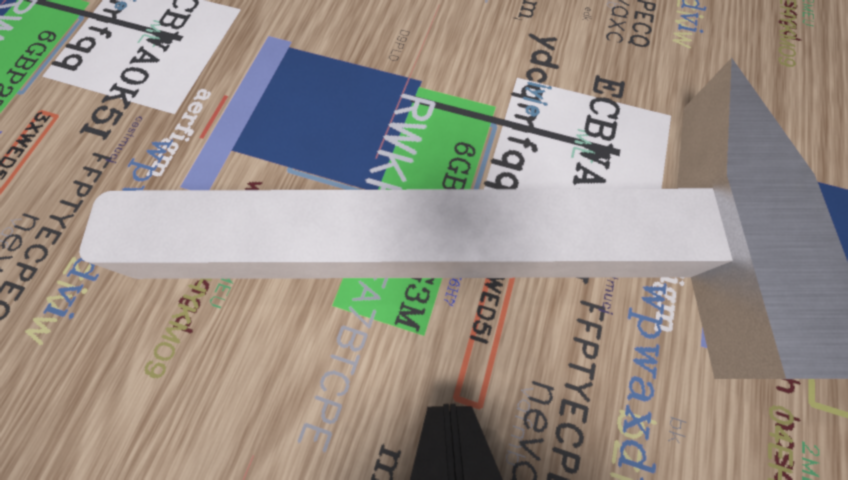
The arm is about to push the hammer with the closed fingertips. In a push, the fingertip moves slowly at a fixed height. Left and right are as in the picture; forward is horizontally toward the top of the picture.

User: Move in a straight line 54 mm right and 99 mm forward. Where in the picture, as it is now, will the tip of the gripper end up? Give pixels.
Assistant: (572, 161)

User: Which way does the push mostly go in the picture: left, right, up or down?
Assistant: up

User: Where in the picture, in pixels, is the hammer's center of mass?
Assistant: (712, 240)

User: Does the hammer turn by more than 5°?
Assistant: Yes.

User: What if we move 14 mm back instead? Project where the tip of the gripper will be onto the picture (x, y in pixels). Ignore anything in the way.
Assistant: (450, 466)
